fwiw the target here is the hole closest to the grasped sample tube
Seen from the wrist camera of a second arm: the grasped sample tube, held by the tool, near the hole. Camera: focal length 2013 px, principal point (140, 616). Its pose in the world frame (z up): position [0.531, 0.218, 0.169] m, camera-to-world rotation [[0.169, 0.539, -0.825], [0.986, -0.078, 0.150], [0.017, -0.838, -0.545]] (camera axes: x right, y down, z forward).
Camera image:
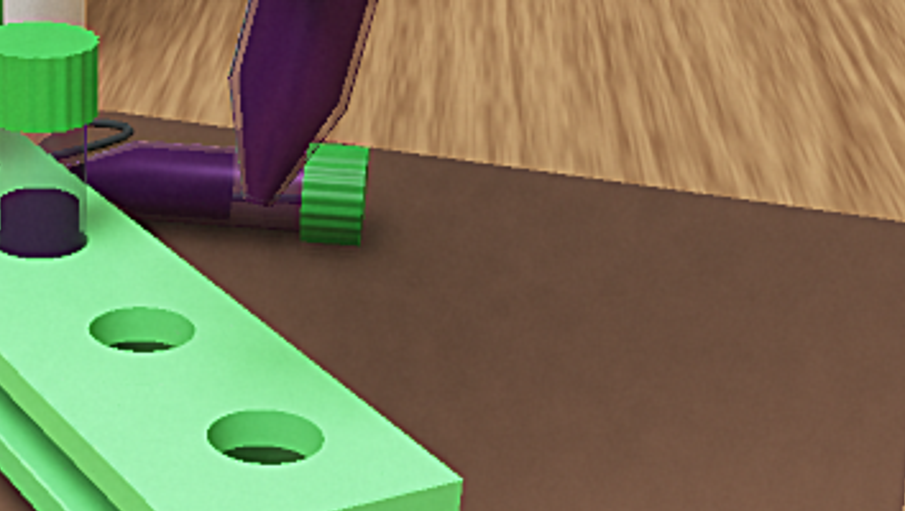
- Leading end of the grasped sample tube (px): (257, 202)
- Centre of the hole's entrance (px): (265, 436)
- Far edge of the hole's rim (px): (266, 409)
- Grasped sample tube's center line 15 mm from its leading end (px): (287, 94)
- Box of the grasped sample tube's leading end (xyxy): [243, 198, 271, 207]
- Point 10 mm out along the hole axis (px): (268, 375)
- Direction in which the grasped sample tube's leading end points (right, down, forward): [-0.25, 0.91, 0.34]
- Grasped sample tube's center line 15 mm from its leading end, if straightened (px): (262, 95)
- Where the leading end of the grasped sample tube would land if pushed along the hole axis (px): (245, 441)
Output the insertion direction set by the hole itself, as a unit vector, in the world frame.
[0.00, 0.00, -1.00]
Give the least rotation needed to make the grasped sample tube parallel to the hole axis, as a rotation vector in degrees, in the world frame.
[15, 10, 0]
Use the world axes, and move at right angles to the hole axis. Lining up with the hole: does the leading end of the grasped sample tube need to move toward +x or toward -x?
-x
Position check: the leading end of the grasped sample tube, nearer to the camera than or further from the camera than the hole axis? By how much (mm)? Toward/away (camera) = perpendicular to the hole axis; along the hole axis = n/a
1.9 mm nearer
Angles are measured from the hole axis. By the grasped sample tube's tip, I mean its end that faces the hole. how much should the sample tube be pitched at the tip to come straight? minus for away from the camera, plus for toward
-13°
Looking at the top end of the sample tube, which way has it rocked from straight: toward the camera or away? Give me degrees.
Away from the camera, 13°
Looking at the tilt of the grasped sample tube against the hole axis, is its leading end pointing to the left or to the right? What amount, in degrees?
13° left
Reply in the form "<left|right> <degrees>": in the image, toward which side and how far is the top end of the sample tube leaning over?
right 13
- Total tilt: 18°
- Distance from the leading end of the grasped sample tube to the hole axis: 3.5 mm
